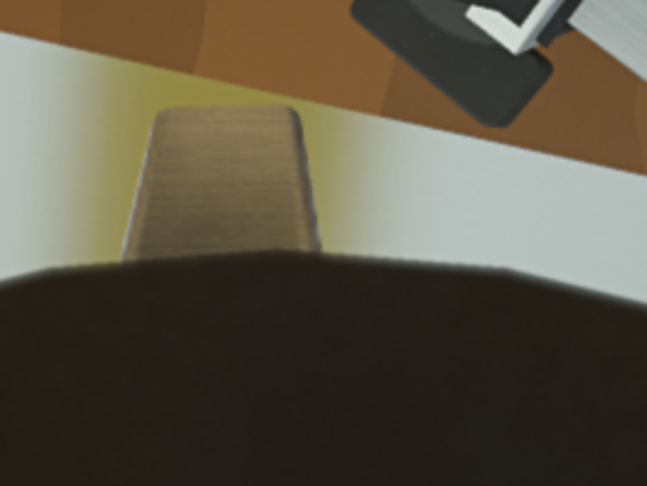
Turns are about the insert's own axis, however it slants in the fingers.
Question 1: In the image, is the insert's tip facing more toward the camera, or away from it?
Away

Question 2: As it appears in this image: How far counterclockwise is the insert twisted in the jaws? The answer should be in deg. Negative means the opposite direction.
2
